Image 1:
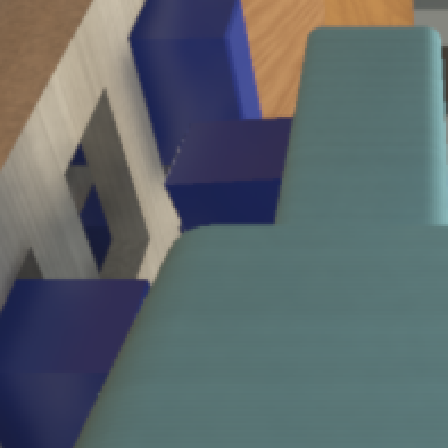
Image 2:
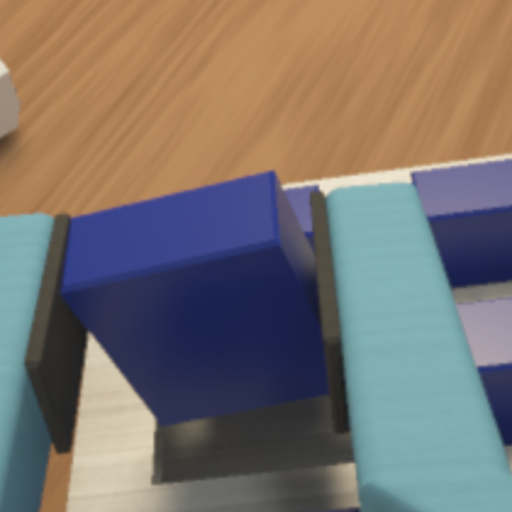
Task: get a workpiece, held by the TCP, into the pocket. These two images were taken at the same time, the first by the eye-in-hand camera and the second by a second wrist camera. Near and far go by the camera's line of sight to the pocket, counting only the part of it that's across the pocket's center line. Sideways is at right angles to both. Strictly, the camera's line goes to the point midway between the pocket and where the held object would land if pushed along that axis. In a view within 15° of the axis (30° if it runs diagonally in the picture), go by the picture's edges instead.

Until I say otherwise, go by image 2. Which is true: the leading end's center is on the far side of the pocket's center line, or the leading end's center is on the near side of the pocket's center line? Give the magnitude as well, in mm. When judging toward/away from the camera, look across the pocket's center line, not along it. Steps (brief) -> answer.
Image 2: leading end at (254, 372), pocket at (259, 419)
Image 1: leading end at (205, 222), pocket at (112, 210)
Let g be the gap along the axis, d the offset away from image 2's camera, and s the offset to the right in image 2
s ≈ 0.7 mm
In image 2 it looks 4.2 mm out along the axis: 0.53 g + 0.85 d - 0.01 s = 4.2
In image 1 it looks 9.0 mm out along the axis: 0.94 g + 0.17 d + 0.31 s = 9.0
Solving: g = 9.5 mm, d = -1.0 mm
=> Near side, 1.0 mm
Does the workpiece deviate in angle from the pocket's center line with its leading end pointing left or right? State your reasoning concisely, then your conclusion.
Leading end at (254, 372)
20 mm back along its center line: (186, 259)
If it were straight, that would be at (219, 238)
The difference has a component of 36.7 px left
At about 11.3 px/mm, that's 36.7 / 11.3 = 3.2 mm
Its back end leans asin(3.2 / 20) = 9° that way, so its leading end points right
=> Right
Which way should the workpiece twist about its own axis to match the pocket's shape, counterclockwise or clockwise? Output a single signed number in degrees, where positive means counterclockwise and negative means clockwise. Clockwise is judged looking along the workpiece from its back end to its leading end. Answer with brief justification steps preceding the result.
Across its leading end, its midline runs from (167, 389) to (344, 354)
Matched to the pocket, that would run from (167, 390) to (344, 353)
So it's rolled about 1° clockwise
=> +1
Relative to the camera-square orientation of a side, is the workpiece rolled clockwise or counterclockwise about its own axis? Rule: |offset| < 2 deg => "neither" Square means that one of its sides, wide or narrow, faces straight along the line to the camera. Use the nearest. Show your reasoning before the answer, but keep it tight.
Across its leading end, its midline runs from (167, 389) to (344, 354)
Square to the camera, that would run from (175, 429) to (329, 317)
So it's rolled about 27° clockwise
=> Clockwise
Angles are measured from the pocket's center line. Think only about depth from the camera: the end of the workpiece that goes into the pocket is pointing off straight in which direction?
Away from the camera
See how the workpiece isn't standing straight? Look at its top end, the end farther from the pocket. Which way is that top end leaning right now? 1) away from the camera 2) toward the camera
2
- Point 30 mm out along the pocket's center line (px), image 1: (408, 206)
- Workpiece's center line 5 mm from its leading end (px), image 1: (252, 220)
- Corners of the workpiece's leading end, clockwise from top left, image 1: (187, 129), (241, 254), (222, 313), (162, 184)
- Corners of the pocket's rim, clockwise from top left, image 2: (156, 383), (360, 358), (375, 460), (151, 485)
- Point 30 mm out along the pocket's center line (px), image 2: (208, 229)
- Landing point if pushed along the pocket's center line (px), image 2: (268, 426)
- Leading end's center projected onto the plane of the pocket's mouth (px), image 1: (111, 223)
